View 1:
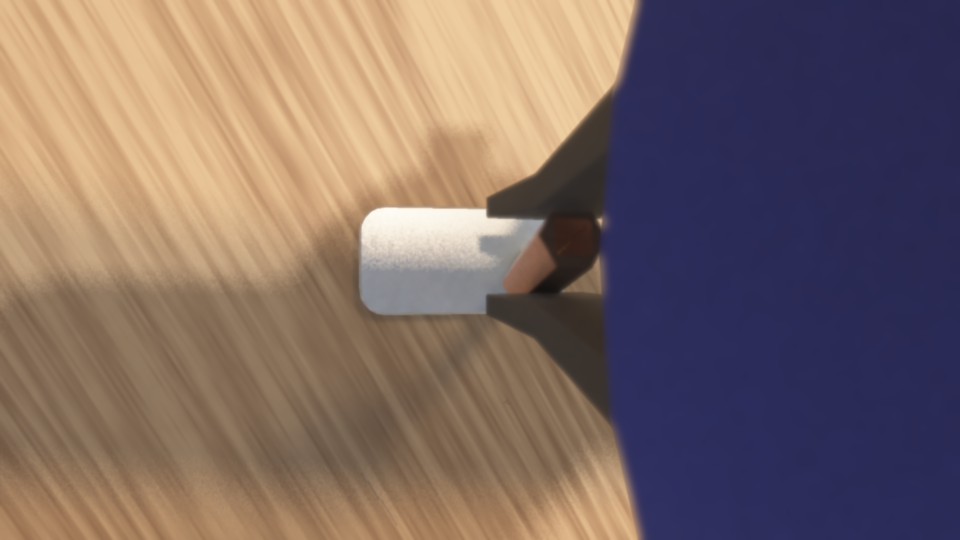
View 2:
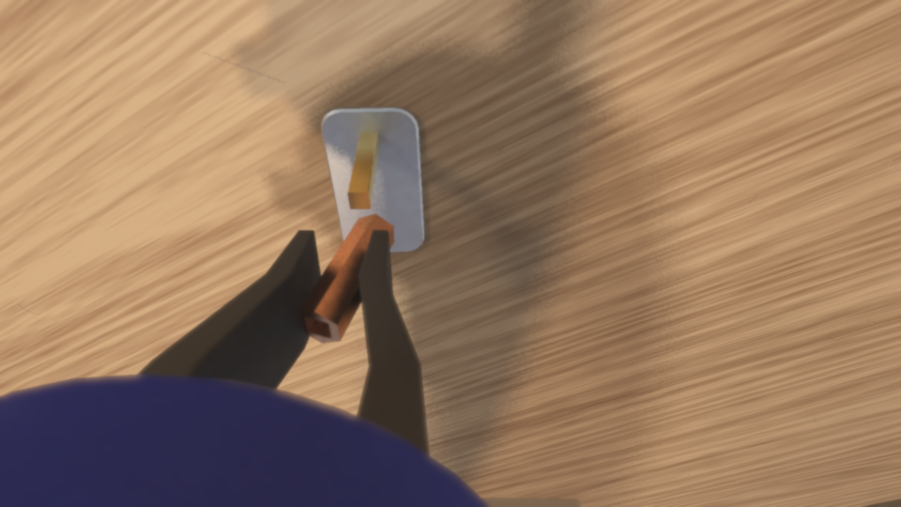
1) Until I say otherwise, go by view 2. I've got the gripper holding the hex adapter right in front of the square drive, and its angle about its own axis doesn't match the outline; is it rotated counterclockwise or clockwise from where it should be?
It's rotated 3° clockwise from where it should be.
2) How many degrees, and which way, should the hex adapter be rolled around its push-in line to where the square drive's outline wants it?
3° counterclockwise.
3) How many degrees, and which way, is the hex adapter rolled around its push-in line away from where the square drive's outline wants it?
3° clockwise.
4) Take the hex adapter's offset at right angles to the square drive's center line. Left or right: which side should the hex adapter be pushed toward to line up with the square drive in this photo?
left
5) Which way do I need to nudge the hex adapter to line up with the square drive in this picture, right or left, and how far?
Left, 7 mm
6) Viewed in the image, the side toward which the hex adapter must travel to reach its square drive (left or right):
Left
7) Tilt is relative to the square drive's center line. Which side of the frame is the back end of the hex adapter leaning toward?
Left
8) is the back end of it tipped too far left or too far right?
left
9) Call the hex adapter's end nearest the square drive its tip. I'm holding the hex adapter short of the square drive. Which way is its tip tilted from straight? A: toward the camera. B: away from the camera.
A
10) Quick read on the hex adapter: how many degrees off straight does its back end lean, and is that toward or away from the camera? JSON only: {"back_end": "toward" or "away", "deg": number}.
{"back_end": "away", "deg": 5}
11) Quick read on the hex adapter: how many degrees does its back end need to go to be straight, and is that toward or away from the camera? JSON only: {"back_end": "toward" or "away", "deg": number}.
{"back_end": "toward", "deg": 5}
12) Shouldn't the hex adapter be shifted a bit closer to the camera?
Yes
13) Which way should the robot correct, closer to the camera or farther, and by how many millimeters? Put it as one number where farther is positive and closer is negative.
-8 mm
